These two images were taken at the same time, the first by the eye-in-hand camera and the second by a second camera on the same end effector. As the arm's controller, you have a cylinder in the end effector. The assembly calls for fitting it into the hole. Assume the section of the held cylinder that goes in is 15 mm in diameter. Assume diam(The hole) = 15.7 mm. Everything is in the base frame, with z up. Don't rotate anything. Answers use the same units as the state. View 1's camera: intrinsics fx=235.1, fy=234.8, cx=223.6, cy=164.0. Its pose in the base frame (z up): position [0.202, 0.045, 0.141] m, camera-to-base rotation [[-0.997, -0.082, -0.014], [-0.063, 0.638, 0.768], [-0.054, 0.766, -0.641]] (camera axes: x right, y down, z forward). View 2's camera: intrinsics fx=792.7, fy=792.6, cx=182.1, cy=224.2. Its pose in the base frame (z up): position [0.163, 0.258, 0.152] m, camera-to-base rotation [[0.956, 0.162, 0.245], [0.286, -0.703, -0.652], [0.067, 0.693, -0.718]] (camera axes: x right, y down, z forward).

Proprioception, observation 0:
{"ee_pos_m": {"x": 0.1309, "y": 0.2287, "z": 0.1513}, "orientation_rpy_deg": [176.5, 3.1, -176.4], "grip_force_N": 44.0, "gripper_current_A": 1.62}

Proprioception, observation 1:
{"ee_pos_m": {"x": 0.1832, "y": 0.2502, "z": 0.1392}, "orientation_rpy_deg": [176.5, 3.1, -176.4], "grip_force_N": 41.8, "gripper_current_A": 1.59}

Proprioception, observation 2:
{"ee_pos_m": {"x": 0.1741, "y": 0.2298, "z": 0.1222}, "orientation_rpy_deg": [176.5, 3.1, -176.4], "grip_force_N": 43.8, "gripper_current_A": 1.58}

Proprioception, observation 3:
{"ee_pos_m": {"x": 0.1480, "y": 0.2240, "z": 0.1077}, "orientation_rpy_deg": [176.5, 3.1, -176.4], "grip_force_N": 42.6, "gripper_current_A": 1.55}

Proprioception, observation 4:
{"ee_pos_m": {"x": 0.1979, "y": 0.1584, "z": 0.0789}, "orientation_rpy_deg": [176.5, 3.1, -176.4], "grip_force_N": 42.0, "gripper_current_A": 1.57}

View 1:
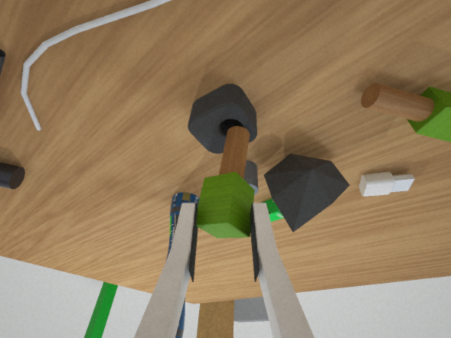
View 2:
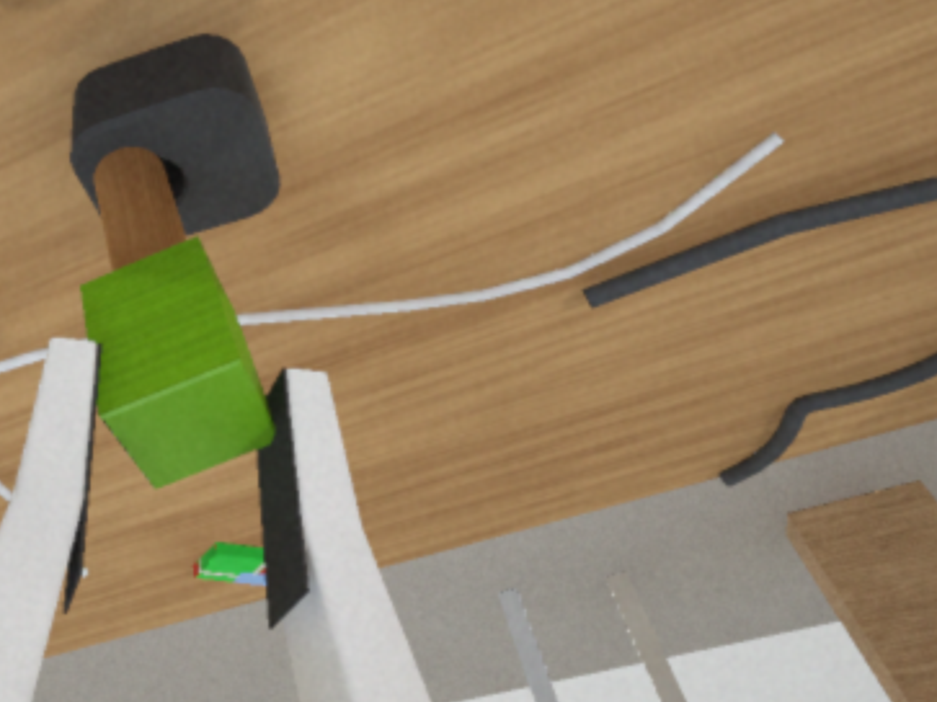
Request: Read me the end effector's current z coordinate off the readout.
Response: 0.0789

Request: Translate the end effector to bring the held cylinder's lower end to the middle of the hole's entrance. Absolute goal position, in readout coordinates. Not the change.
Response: {"x": 0.2031, "y": 0.1557, "z": 0.0775}

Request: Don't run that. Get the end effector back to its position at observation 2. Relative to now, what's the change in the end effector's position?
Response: {"x": -0.0238, "y": 0.0714, "z": 0.0433}
